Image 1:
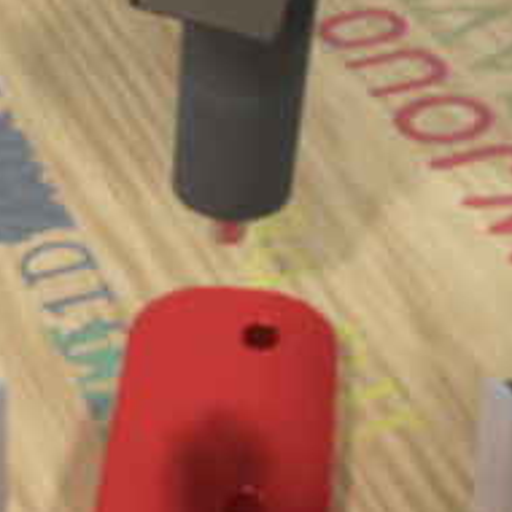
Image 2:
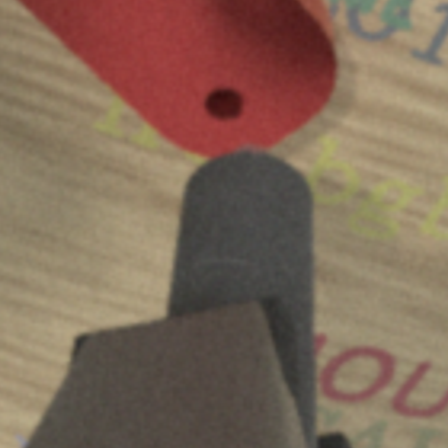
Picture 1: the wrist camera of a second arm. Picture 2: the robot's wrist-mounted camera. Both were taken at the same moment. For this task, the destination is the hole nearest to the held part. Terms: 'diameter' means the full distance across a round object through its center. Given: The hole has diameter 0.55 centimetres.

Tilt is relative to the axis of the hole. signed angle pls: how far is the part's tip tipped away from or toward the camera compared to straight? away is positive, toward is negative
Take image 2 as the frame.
-2°
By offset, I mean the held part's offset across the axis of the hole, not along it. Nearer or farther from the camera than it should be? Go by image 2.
nearer
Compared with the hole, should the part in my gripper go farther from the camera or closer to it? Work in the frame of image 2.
It should go farther from the camera.
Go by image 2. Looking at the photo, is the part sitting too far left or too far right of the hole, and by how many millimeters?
Too far right, 3.8 mm
